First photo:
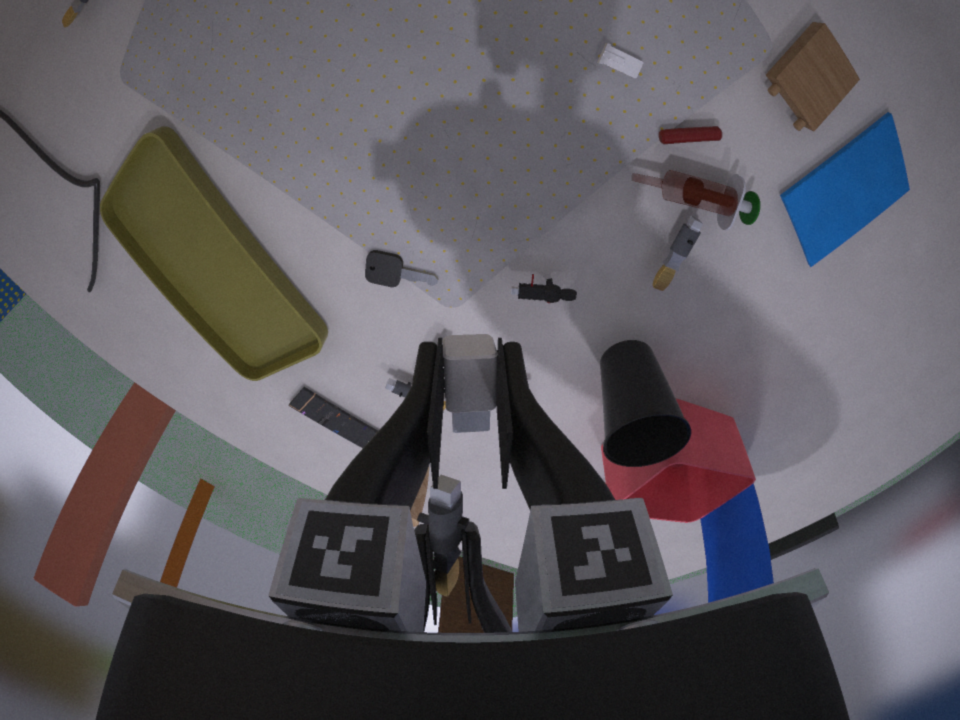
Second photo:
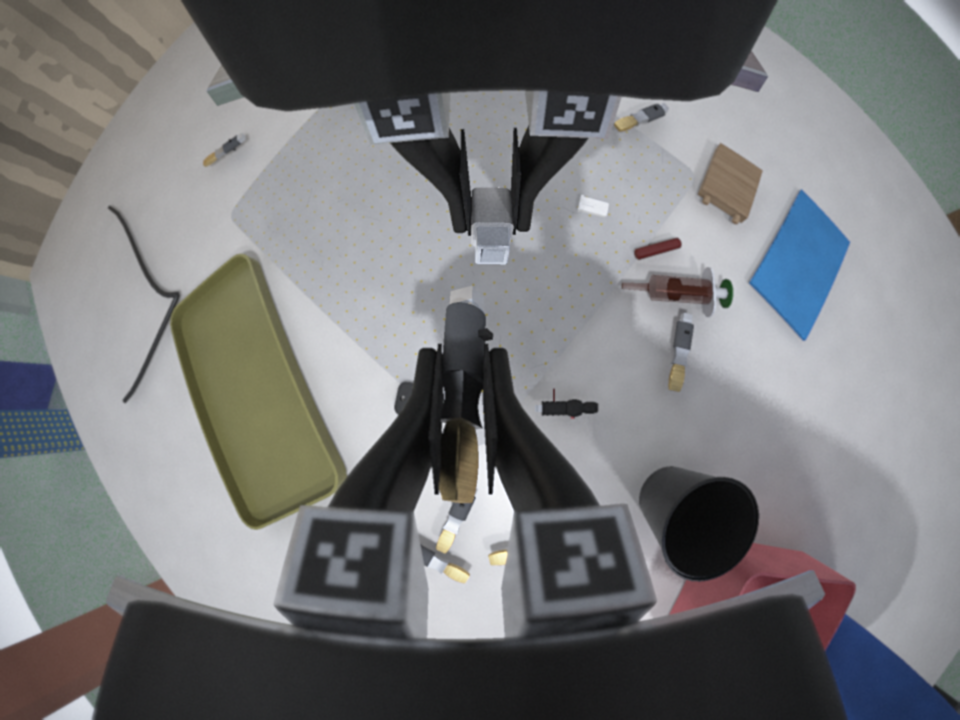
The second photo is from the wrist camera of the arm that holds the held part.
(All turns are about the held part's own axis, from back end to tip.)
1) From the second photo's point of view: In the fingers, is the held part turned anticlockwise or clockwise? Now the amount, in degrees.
29° anticlockwise
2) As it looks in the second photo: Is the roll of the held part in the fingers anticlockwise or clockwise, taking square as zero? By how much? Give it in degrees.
29° anticlockwise
